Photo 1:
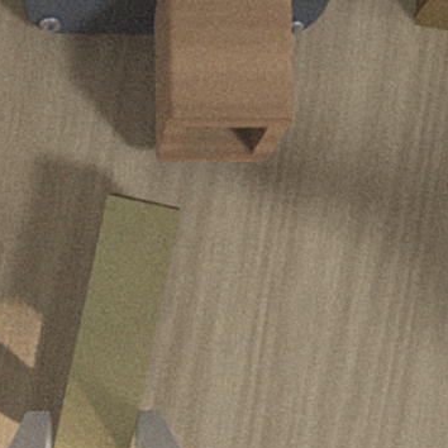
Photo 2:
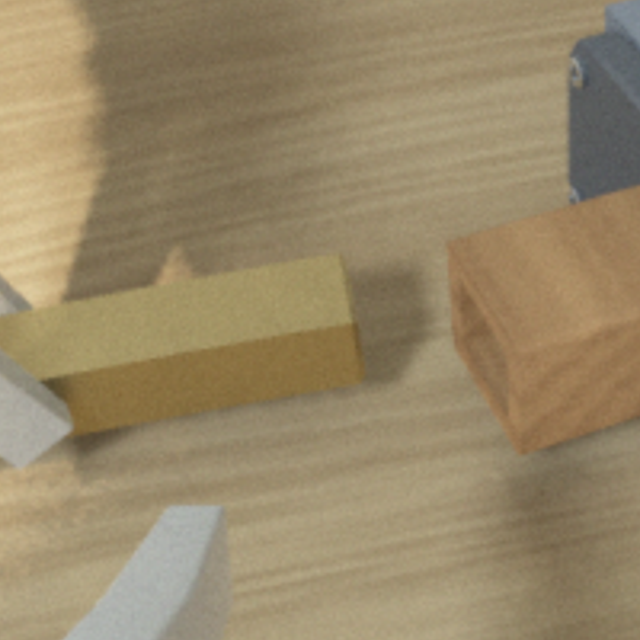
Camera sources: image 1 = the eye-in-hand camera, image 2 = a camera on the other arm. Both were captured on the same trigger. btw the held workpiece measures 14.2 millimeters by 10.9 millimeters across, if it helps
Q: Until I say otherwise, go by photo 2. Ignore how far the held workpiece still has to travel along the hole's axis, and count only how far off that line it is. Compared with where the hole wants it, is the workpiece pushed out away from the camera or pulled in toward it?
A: Pushed out

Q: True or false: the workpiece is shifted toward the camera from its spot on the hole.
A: False

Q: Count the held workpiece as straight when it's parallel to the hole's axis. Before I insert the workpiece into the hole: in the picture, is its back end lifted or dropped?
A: Lifted

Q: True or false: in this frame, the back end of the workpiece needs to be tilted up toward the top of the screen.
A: False

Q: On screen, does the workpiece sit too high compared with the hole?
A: Yes

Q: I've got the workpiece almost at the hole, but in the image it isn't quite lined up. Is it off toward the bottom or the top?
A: top

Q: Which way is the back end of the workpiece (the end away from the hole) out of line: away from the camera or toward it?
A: Away from the camera
